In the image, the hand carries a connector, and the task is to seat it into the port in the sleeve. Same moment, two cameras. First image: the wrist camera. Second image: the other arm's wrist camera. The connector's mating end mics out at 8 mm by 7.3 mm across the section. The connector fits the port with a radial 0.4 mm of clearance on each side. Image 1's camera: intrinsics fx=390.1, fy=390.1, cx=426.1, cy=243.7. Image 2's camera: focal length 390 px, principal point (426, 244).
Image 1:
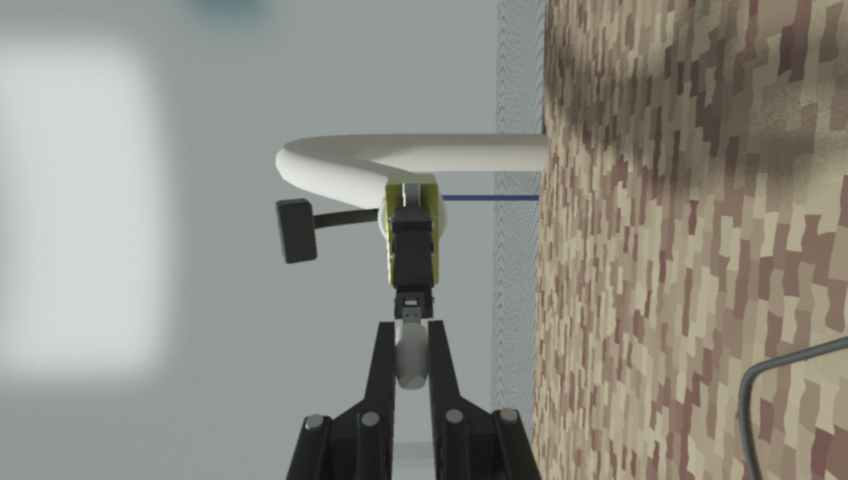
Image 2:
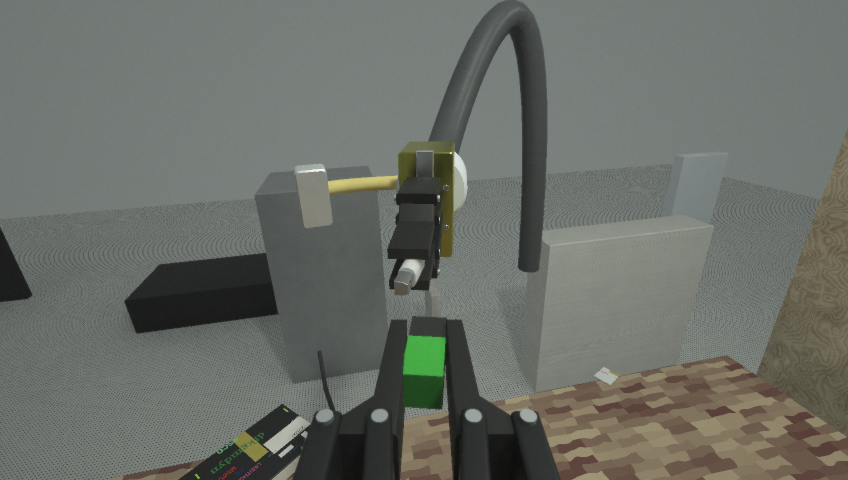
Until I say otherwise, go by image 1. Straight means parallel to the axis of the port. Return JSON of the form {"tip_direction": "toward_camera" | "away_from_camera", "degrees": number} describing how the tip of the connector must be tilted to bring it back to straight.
{"tip_direction": "away_from_camera", "degrees": 7.1}

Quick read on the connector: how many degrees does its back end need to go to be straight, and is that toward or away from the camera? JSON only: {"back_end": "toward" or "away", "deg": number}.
{"back_end": "toward", "deg": 7.1}

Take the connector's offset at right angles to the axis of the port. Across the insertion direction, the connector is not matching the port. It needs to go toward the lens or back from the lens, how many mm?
Back from the lens, 17 mm.

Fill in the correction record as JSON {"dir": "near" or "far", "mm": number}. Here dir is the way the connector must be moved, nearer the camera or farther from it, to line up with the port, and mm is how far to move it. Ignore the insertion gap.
{"dir": "far", "mm": 17}
